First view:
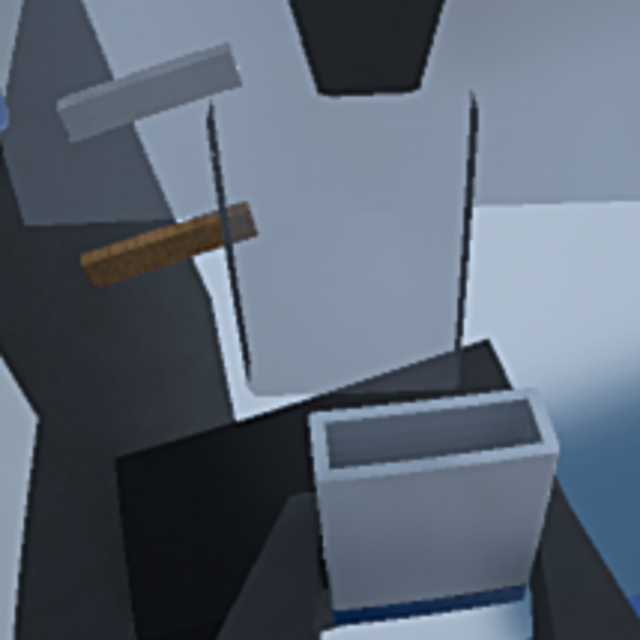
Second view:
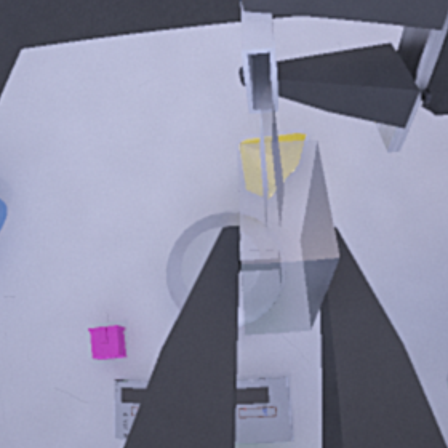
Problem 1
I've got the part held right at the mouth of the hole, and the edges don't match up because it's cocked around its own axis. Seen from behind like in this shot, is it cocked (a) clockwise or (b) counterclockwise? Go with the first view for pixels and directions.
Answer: a

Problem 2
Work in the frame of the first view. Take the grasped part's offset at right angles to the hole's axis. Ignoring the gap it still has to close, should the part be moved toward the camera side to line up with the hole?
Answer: No

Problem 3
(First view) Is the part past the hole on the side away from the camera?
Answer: No

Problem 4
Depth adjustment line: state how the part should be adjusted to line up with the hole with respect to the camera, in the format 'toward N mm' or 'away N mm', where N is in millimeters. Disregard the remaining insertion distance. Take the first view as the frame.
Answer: away 1.5 mm

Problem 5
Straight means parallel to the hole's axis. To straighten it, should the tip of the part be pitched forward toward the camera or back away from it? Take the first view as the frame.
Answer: The tip should be pitched forward toward the camera.

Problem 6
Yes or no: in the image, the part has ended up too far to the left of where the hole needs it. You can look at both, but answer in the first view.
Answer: Yes
